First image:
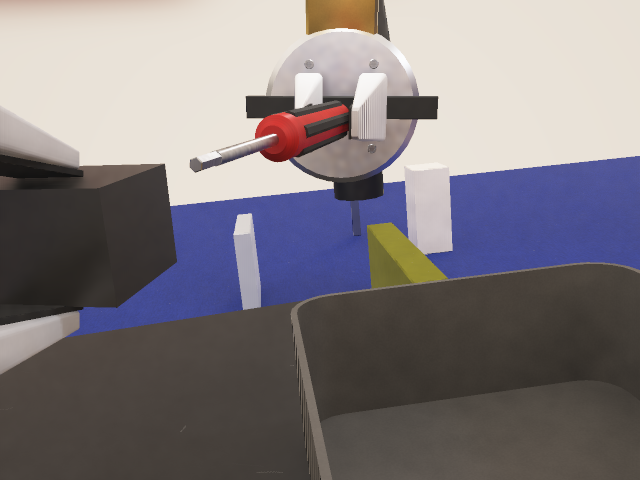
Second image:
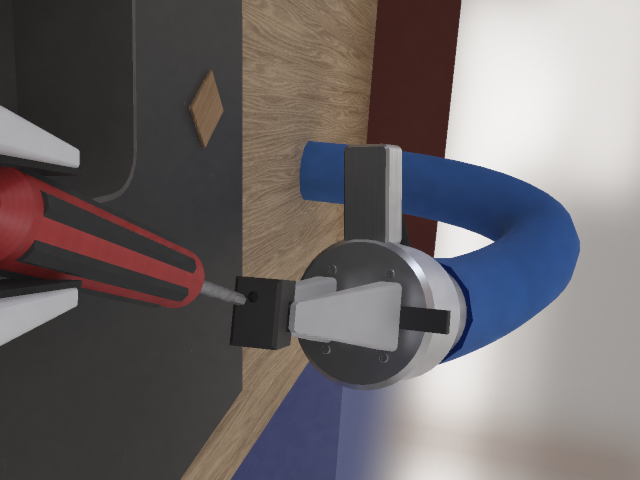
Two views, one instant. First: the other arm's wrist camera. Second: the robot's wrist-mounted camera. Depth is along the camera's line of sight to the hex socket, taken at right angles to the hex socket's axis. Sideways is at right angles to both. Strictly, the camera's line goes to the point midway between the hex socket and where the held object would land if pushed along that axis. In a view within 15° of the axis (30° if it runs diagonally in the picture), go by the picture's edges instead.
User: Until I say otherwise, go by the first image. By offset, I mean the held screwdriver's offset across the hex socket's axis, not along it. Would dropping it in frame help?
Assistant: Yes
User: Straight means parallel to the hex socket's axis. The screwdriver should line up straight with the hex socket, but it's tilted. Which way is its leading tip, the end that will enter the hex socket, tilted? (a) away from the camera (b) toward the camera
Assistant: a
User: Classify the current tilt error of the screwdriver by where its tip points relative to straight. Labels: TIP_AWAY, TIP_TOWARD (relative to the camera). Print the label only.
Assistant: TIP_AWAY
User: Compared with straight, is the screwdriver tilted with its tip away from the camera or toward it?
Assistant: It's tilted with its tip away from the camera.
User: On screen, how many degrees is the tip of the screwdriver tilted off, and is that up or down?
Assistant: 3°, up
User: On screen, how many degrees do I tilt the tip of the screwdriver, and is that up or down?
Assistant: 3°, down
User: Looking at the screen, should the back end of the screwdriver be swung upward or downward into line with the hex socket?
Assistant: upward
